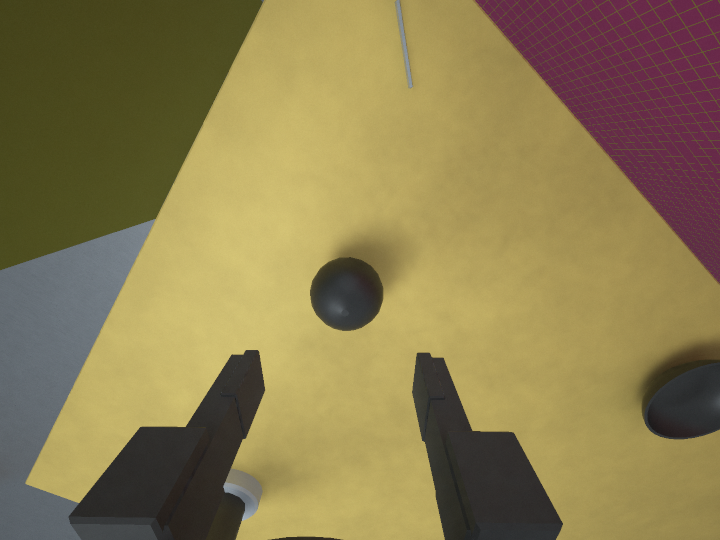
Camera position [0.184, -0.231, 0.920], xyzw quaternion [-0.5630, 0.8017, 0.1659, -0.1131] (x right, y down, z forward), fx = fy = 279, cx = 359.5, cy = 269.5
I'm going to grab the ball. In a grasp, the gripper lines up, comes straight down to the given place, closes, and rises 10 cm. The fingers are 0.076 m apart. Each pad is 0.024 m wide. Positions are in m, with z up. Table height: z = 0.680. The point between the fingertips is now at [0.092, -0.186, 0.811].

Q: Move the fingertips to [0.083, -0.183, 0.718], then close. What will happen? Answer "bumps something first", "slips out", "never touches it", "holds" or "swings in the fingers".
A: holds

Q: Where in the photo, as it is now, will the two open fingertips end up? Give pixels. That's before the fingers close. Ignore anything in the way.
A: [301, 297] and [393, 298]

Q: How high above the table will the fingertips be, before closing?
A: 0.038 m

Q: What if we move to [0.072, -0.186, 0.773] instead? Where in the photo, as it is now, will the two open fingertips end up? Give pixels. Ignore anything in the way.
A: [296, 350] and [411, 351]

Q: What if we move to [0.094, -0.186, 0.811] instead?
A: [261, 368] and [413, 370]

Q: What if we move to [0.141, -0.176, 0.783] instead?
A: [220, 269] and [362, 271]

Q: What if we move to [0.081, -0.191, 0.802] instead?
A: [286, 371] and [425, 373]

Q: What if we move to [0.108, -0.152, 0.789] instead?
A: [210, 337] and [343, 339]

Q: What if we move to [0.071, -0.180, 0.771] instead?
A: [289, 352] and [404, 354]

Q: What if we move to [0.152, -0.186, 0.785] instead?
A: [224, 247] and [373, 250]

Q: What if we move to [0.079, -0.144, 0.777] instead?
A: [232, 363] and [348, 365]
